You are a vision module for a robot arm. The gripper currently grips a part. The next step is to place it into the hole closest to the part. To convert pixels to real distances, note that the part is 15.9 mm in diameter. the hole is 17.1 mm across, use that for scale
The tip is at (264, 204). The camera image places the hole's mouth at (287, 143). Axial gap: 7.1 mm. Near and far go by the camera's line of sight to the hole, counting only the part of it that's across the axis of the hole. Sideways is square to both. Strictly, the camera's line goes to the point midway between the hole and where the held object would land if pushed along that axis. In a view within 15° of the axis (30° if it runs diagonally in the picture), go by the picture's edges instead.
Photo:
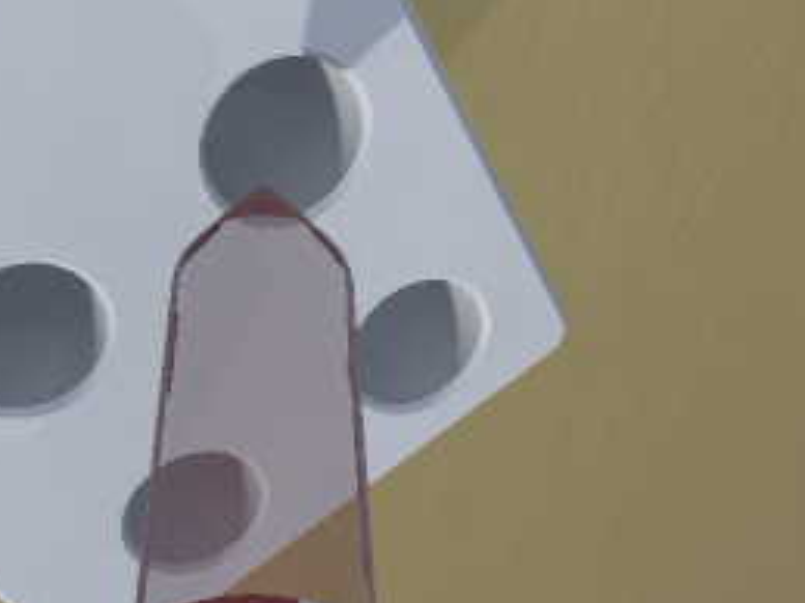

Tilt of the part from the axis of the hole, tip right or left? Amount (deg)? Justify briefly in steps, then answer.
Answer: Tip at (264, 204)
30 mm back along its center line: (260, 411)
If it were straight, that would be at (402, 367)
The difference has a component of 133.6 px left
At about 12.87 px/mm, that's 133.6 / 12.87 = 10.4 mm
Its rear end leans asin(10.4 / 30) = 20° that way, so its tip points right
Answer: Right, 20°
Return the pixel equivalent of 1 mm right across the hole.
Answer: 10.2
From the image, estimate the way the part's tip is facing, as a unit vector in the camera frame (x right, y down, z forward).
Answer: [0.02, -0.68, 0.74]
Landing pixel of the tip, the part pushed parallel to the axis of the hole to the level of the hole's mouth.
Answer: (239, 174)
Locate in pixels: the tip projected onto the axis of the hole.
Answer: (315, 171)
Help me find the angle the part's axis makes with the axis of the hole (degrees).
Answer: 22°
